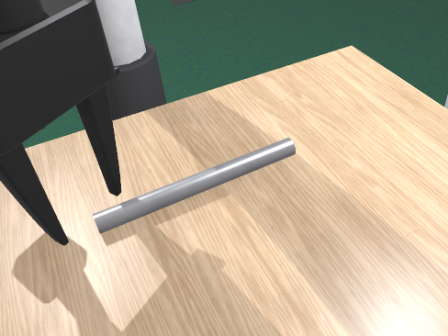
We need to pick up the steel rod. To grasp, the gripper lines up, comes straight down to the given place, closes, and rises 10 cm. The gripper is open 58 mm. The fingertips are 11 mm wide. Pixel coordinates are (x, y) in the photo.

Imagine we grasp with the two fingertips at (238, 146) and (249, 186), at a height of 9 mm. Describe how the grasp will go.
It swings in the fingers, since they grip too far from its center of mass.
